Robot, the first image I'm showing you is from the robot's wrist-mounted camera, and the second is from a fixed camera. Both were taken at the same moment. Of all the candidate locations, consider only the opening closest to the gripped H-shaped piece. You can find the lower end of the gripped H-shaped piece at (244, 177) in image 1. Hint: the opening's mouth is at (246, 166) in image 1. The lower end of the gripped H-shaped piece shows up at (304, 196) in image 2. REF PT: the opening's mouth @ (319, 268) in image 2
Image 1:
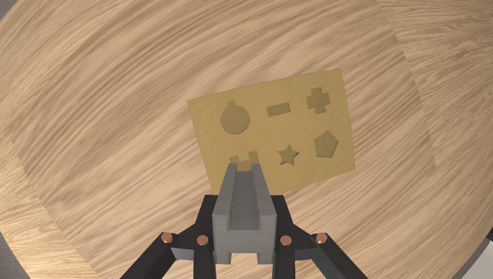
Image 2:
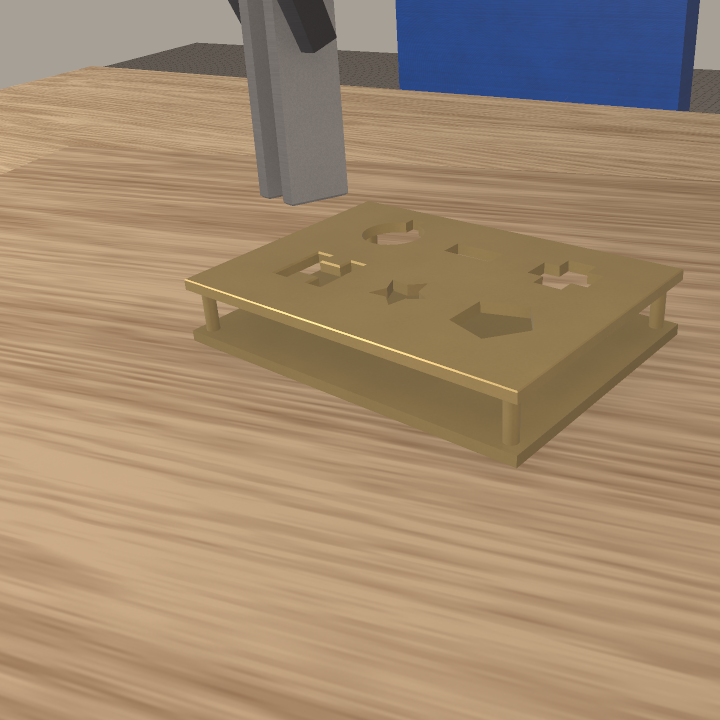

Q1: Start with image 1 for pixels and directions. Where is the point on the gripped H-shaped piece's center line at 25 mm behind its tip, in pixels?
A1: (244, 188)
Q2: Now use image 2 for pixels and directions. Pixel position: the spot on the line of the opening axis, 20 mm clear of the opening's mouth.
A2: (314, 215)
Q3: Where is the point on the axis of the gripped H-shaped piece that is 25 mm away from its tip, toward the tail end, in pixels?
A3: (297, 123)
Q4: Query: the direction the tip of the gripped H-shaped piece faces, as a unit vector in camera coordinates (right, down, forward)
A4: [0.07, 0.92, 0.38]
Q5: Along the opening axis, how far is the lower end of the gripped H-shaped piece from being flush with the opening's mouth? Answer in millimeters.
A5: 26.1 mm
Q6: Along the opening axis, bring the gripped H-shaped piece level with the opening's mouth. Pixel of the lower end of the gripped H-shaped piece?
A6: (310, 265)
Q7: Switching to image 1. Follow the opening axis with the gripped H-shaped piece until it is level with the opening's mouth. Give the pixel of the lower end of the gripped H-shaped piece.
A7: (241, 167)
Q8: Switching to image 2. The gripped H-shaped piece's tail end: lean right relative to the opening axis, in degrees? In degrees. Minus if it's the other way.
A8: 0
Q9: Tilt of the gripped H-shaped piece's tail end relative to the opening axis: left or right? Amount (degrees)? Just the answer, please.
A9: 0°
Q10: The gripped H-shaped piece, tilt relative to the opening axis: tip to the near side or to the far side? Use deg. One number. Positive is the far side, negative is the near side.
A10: -6
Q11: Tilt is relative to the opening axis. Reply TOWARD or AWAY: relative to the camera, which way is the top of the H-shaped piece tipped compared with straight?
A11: AWAY
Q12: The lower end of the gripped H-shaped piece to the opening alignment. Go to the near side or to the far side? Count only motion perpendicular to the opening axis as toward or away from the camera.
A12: near side
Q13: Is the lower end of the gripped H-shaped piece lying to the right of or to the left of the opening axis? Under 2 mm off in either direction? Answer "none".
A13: left
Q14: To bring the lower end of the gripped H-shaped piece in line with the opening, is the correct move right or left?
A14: right
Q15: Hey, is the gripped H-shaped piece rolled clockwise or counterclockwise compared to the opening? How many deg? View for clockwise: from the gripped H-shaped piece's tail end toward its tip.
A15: 14° clockwise
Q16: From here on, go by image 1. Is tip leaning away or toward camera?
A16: away
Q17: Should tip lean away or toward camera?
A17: toward
